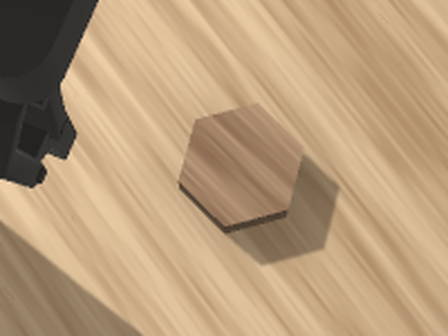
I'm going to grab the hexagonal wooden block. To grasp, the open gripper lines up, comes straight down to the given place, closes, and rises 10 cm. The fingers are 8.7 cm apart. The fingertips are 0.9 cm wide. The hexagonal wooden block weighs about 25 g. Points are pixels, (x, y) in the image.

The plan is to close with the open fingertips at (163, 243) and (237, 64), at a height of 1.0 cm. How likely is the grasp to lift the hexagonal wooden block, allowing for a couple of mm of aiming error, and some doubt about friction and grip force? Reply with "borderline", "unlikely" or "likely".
borderline
